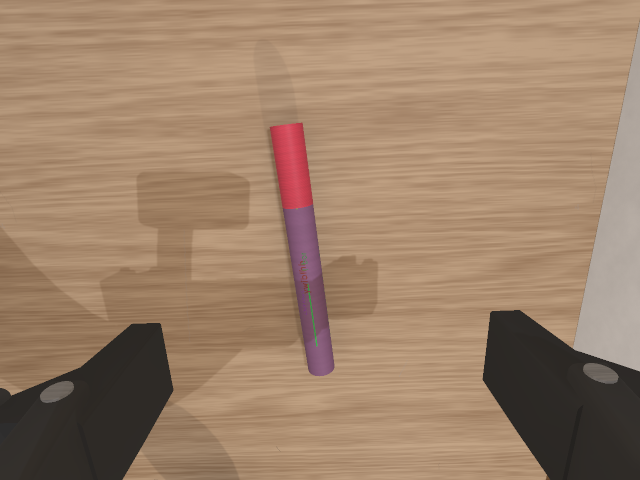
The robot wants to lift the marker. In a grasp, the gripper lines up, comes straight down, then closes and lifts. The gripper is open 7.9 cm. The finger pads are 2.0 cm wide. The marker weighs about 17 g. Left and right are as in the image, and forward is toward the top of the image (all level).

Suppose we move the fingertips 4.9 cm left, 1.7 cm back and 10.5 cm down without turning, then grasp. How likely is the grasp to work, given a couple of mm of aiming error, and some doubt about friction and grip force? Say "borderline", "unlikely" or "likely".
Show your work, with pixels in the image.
Open fingertips: [158, 267] and [303, 262]
Their height above the table: 0.9 cm
Way in: a finger hits the marker at [302, 249].
Answer: unlikely

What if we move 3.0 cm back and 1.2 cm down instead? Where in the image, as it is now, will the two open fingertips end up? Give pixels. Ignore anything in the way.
[195, 418] and [455, 410]

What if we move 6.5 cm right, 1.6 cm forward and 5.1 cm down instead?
[391, 237] and [604, 229]

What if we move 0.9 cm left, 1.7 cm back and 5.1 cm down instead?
[201, 316] and [399, 309]

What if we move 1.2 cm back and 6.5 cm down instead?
[231, 289] and [414, 283]

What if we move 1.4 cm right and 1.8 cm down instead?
[238, 321] and [505, 311]

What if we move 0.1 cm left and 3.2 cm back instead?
[178, 456] and [465, 447]

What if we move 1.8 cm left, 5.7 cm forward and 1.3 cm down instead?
[81, 119] and [416, 106]
